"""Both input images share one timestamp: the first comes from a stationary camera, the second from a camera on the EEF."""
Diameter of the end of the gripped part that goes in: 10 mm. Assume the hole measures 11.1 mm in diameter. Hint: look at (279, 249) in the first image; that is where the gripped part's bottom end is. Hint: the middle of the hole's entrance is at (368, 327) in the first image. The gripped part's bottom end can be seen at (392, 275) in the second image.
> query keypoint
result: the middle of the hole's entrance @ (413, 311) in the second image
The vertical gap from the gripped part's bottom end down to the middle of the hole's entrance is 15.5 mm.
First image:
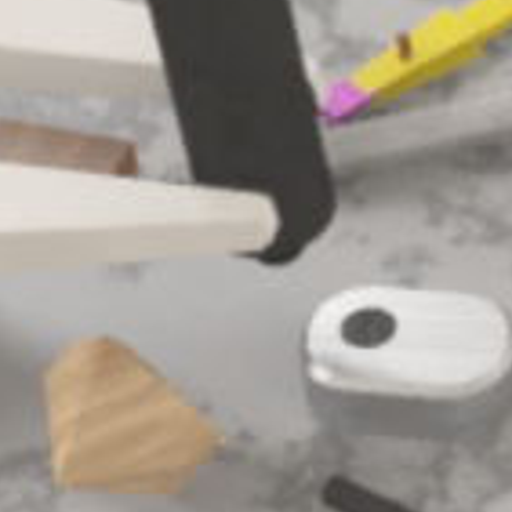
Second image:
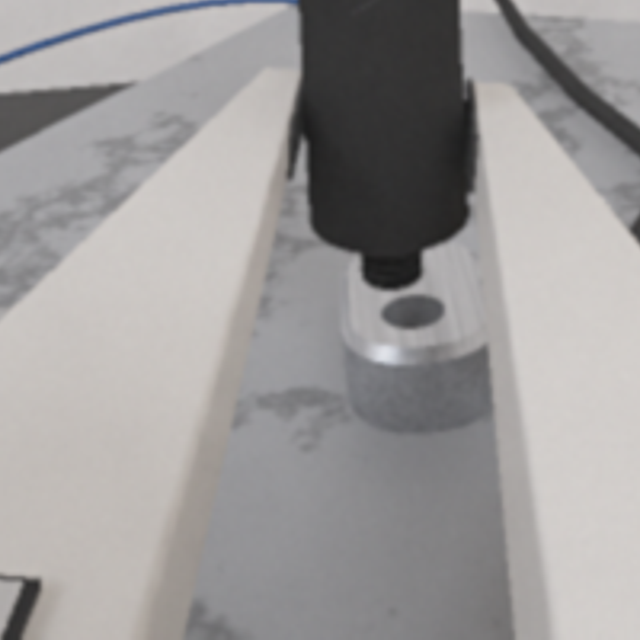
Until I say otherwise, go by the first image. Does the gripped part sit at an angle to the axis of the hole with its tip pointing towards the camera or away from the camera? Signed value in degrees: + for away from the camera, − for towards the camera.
1

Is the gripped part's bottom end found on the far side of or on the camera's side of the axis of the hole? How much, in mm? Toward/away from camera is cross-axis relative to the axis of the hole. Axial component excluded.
far side, 9 mm

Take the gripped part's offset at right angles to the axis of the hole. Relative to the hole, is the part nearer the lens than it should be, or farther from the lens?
Farther

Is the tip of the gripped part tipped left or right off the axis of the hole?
right

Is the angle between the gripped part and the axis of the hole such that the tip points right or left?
right

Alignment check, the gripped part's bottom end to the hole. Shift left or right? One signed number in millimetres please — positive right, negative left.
14
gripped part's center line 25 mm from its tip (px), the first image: (255, 152)
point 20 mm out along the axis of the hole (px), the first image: (357, 251)
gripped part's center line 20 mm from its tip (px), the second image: (386, 154)
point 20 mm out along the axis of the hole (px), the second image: (403, 201)
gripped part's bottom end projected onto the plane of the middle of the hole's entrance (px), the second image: (400, 367)
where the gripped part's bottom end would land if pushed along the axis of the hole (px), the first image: (290, 308)
